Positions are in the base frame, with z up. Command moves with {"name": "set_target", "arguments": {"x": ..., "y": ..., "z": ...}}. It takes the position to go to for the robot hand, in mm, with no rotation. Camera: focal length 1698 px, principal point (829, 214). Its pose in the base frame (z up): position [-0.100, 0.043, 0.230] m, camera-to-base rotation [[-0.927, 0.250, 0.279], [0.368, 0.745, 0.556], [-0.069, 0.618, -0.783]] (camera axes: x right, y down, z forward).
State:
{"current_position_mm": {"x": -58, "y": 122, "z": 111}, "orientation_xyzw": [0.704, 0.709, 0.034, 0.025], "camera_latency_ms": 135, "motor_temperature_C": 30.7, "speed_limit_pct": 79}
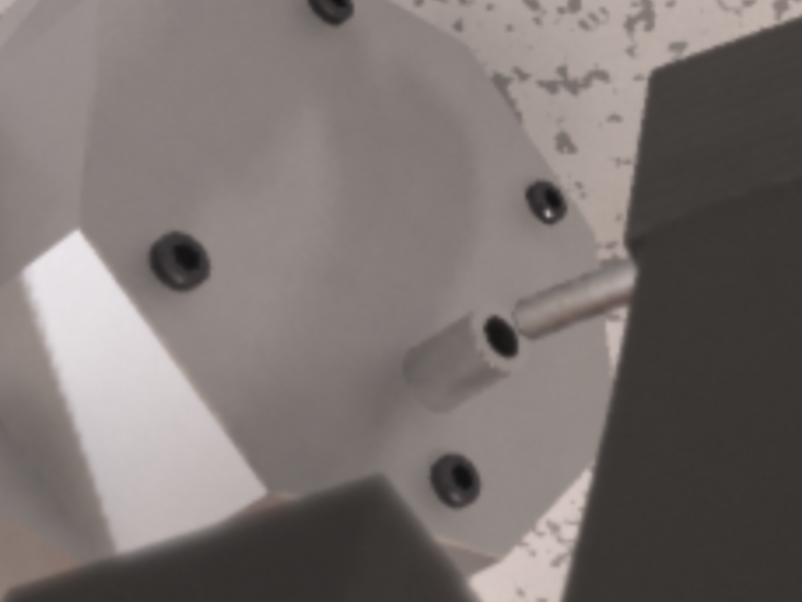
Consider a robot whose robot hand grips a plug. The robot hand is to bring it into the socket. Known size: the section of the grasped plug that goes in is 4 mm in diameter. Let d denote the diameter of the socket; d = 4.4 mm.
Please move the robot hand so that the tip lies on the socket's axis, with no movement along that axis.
{"name": "set_target", "arguments": {"x": -58, "y": 122, "z": 110}}
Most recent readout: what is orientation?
[0.704, 0.709, 0.034, 0.025]
